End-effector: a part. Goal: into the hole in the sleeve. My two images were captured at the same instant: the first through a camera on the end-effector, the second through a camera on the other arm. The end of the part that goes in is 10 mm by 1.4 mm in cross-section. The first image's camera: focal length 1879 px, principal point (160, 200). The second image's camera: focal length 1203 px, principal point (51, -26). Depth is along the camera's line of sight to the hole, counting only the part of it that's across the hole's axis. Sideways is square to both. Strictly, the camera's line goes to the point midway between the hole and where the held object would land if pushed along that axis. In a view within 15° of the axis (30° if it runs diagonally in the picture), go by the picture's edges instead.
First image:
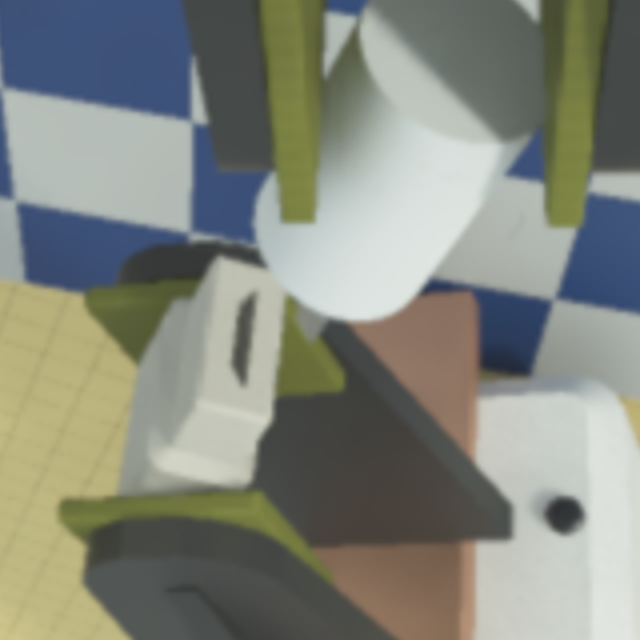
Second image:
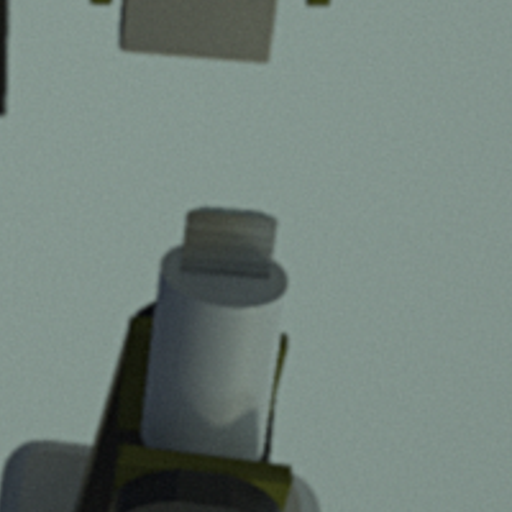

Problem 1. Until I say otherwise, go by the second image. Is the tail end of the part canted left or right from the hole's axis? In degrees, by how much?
0.0°
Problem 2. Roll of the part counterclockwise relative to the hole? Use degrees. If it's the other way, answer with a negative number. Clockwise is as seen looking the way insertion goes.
-0.3
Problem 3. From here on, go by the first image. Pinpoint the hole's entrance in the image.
(243, 335)
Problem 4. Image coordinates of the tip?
(308, 288)
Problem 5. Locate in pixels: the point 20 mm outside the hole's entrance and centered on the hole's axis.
(318, 213)
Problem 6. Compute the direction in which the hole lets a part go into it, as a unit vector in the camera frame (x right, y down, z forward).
[-0.26, 0.54, 0.80]
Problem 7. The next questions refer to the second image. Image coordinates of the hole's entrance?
(192, 47)
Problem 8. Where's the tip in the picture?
(232, 211)
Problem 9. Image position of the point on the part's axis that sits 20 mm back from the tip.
(211, 364)
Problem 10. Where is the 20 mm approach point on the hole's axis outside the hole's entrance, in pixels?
(173, 214)
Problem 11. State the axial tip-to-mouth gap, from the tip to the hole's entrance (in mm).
19.0 mm
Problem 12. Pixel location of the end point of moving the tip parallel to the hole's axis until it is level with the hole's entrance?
(253, 52)
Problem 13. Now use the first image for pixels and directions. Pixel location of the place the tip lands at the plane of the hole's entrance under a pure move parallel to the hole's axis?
(236, 399)
